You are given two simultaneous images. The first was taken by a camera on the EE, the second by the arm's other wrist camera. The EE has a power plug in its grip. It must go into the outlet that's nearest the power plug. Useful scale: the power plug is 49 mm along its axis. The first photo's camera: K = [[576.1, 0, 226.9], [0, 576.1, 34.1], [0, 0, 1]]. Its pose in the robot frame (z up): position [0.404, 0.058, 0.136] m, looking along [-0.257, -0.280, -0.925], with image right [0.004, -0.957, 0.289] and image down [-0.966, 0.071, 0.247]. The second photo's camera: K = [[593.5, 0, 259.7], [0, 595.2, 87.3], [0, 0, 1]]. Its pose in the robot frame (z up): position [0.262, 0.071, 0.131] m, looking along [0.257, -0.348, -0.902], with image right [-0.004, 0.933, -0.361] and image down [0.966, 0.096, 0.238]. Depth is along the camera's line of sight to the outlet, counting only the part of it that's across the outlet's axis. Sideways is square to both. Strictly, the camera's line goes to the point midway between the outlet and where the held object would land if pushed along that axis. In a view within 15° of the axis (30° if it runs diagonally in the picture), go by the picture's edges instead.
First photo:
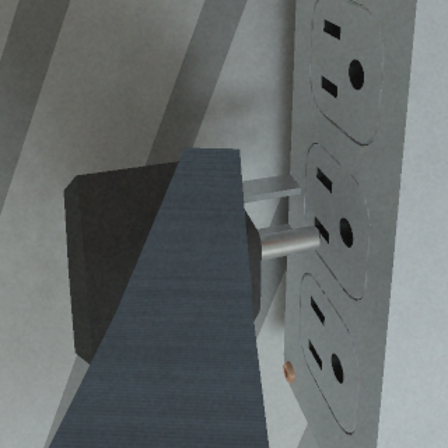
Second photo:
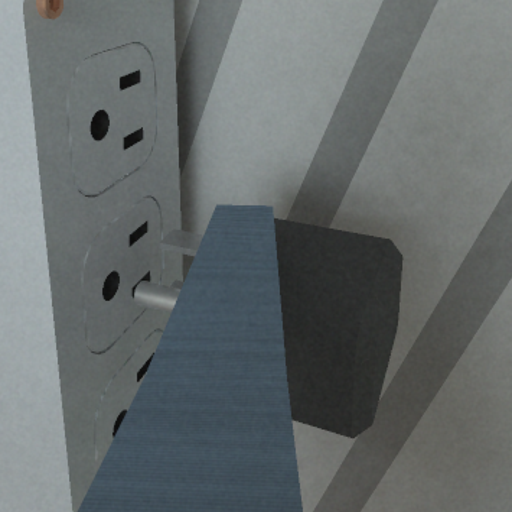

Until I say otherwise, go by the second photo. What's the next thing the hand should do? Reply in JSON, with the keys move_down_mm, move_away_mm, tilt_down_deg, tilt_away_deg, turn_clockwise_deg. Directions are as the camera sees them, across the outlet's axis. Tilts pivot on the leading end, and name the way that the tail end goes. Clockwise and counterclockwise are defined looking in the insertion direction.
{"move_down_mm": 0.2, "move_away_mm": -0.2, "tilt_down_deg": 0, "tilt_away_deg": 0, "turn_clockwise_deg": 0}
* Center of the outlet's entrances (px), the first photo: (333, 217)
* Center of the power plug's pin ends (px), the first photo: (305, 221)
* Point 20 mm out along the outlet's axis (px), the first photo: (246, 232)
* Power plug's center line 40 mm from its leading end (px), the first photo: (118, 255)
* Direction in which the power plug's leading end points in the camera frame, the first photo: [0.96, -0.07, 0.28]
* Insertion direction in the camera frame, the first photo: [0.96, -0.07, 0.28]
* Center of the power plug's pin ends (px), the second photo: (154, 276)
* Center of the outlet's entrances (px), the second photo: (127, 271)
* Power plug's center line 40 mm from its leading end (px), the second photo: (338, 320)
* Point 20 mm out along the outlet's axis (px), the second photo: (211, 291)
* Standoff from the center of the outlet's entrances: 6.5 mm
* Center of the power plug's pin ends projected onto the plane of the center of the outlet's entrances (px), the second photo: (127, 270)
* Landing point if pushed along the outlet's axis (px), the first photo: (332, 216)
